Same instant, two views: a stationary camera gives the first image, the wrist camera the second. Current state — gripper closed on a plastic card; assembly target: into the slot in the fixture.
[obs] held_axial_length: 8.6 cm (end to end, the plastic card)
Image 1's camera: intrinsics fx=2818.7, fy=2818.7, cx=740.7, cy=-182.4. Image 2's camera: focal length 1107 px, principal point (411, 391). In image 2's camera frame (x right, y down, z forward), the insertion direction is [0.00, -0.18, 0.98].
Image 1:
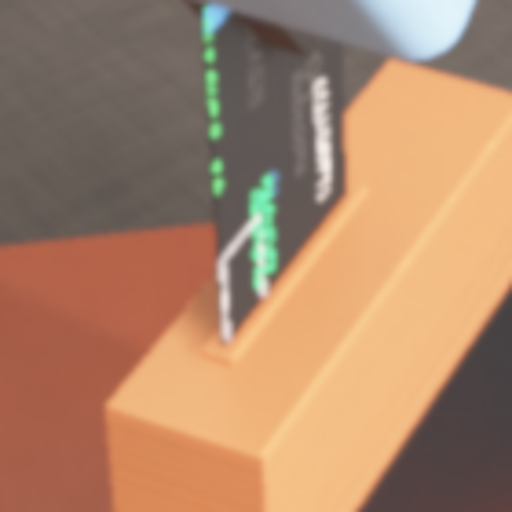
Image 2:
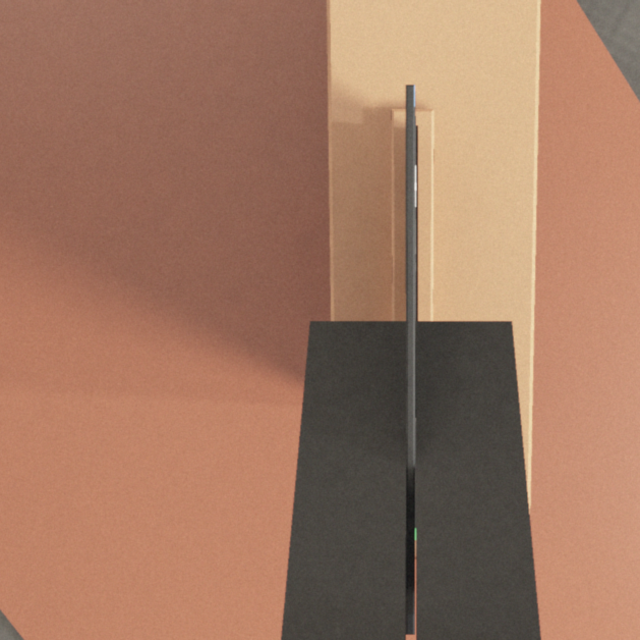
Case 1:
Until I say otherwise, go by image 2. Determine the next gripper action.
It's lined up and straight, so guide it straight in.
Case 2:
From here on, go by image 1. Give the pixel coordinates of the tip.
(287, 264)
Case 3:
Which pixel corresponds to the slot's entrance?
(287, 264)
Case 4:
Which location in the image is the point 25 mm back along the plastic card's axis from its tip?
(282, 174)
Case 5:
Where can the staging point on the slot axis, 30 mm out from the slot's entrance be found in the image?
(282, 155)
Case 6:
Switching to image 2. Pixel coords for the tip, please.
(413, 289)
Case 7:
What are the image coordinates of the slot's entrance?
(412, 288)
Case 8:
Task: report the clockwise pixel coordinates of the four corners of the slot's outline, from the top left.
(407, 128), (418, 128), (417, 440), (407, 440)
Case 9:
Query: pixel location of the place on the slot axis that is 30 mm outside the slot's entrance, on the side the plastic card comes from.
(412, 306)
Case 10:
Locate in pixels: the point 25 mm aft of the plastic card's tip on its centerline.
(412, 304)
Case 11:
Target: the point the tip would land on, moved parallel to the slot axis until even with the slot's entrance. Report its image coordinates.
(413, 289)
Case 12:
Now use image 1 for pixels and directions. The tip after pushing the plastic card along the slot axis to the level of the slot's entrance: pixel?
(287, 265)
